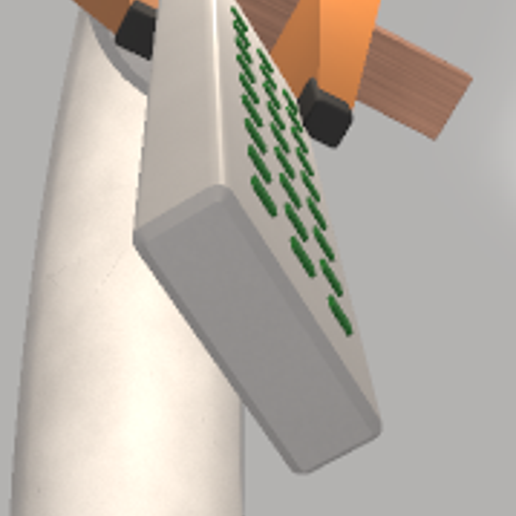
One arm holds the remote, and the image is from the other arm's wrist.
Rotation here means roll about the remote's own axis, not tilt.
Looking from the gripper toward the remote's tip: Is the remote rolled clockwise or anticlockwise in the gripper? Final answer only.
anticlockwise

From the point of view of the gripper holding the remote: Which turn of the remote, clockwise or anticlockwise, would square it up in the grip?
clockwise

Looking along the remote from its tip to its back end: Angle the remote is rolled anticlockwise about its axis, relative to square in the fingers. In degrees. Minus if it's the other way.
-31.6

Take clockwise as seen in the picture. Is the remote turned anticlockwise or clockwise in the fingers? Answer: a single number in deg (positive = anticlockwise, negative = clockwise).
-31.6
